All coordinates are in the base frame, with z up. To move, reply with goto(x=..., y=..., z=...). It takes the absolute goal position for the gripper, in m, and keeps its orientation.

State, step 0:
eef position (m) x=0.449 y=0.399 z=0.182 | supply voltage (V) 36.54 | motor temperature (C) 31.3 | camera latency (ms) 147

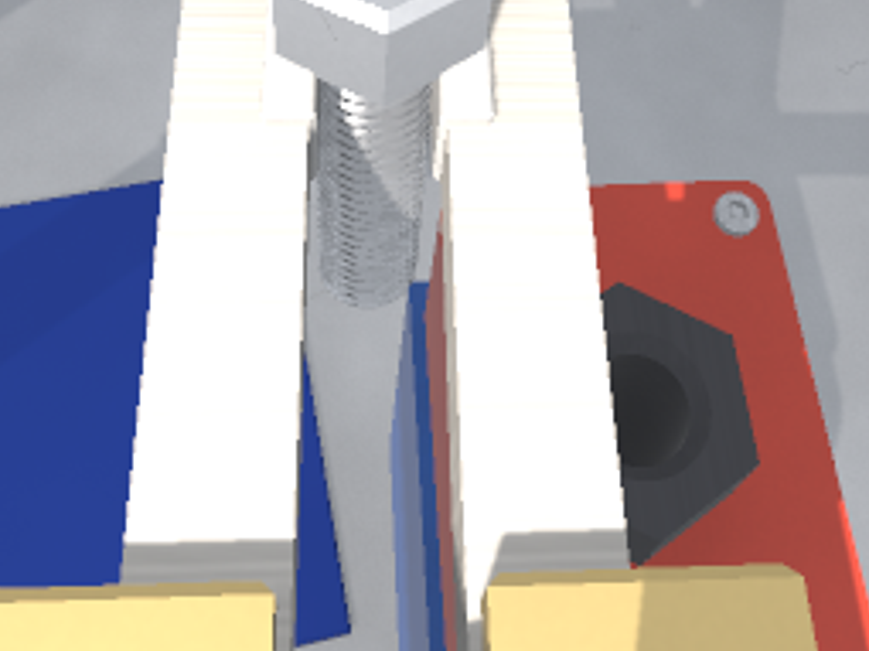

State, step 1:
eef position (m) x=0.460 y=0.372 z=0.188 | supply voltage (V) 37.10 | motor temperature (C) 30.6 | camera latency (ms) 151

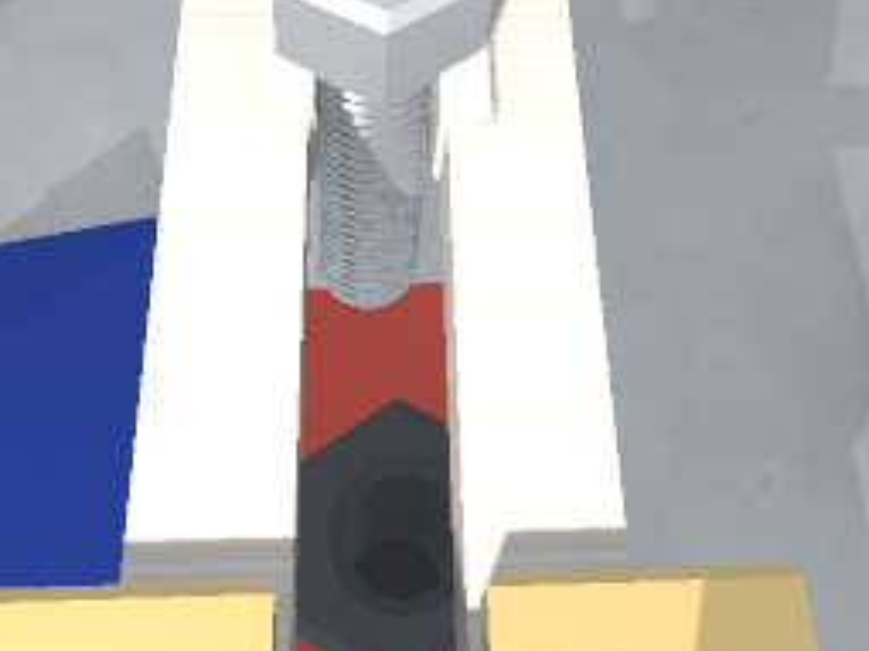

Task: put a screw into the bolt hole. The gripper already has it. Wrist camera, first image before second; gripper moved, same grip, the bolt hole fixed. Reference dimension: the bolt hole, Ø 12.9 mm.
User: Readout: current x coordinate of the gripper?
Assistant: 0.460 m

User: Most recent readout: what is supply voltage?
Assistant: 37.10 V
